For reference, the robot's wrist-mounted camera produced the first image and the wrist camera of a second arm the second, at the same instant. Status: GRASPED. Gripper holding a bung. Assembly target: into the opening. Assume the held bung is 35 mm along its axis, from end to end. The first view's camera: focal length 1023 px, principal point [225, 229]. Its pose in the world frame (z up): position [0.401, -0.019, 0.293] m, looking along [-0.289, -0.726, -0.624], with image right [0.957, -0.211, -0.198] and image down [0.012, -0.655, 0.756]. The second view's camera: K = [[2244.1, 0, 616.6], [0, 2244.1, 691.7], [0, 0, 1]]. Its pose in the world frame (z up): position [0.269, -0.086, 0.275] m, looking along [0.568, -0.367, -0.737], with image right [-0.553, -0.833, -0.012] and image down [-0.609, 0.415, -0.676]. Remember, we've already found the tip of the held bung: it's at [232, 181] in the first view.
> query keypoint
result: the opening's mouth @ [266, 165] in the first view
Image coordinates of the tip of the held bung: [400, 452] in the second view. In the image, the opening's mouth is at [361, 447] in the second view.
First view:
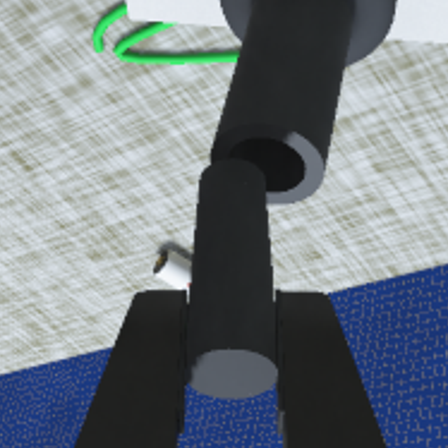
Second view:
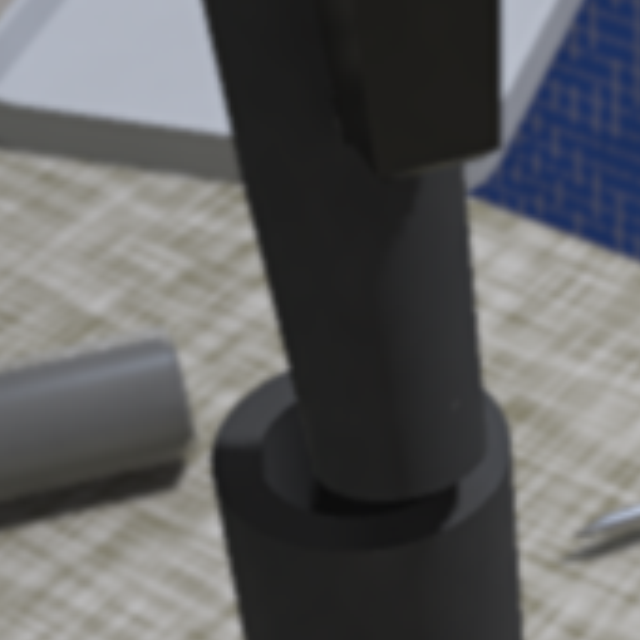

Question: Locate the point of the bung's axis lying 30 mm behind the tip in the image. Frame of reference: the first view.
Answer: [231, 345]
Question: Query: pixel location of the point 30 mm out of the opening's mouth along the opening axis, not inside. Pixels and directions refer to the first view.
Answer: [228, 324]
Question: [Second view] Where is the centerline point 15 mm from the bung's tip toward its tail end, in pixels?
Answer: [360, 210]
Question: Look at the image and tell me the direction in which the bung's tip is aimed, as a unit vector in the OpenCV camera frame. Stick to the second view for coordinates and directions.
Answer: [0.09, 0.79, 0.61]
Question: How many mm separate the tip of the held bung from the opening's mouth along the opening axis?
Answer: 3.1 mm
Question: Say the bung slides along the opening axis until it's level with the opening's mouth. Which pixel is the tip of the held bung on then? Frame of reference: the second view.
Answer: [405, 493]
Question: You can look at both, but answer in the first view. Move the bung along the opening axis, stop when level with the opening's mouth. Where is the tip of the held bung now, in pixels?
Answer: [236, 166]
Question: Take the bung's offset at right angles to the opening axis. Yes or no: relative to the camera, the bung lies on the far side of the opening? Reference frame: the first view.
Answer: Yes
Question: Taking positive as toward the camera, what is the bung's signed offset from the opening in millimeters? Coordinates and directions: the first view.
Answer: -1.9 mm
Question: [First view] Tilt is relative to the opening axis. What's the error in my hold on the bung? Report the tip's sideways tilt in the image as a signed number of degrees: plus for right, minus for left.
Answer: -11°
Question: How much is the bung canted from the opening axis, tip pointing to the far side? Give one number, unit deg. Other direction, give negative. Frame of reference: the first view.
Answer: 2
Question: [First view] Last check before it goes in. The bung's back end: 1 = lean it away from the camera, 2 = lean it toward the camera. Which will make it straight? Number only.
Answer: 1
